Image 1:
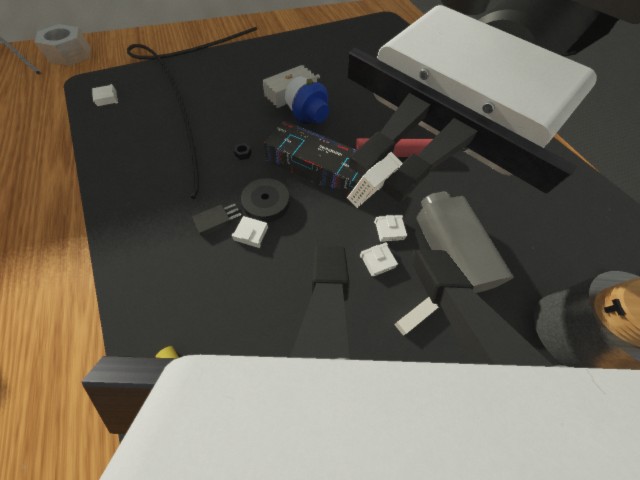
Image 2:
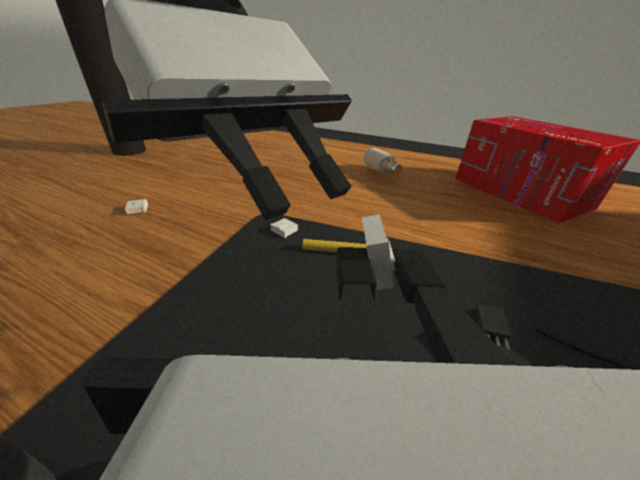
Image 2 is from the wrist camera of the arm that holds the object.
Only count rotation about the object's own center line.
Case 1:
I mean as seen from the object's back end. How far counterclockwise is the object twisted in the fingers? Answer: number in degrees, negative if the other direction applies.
14.8
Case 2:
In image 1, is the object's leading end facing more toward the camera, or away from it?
Toward
